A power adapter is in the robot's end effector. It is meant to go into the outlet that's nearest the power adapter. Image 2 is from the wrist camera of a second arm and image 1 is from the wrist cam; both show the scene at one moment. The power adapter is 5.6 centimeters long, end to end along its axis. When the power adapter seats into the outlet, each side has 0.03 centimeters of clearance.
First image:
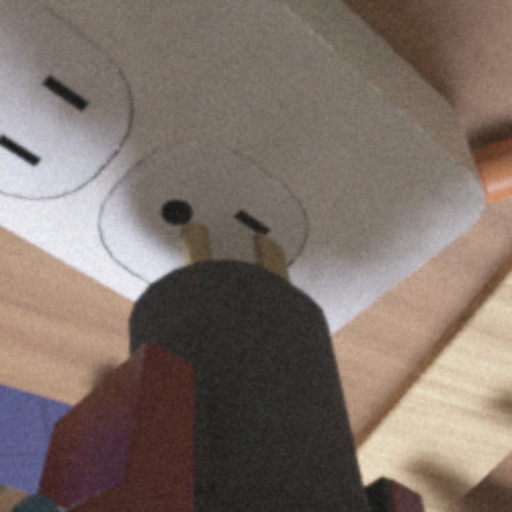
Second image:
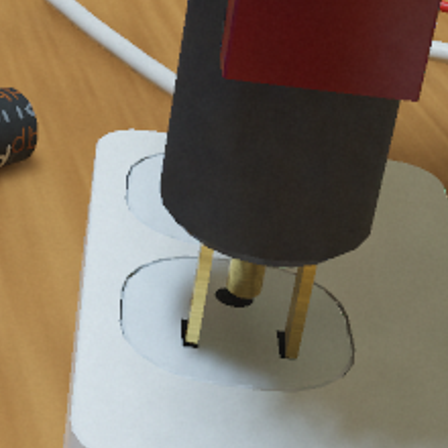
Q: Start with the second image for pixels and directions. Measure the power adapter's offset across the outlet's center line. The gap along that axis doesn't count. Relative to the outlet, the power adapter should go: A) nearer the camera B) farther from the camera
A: B
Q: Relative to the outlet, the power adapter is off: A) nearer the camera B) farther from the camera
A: A
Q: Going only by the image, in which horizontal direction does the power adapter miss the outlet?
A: Rightward
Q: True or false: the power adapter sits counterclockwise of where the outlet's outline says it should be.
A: False.
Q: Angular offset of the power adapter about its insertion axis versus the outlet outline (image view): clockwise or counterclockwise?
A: clockwise
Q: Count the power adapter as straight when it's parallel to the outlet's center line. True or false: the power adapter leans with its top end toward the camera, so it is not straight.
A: True
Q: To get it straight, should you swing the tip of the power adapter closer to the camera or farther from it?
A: closer
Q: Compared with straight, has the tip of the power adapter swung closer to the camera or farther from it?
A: farther
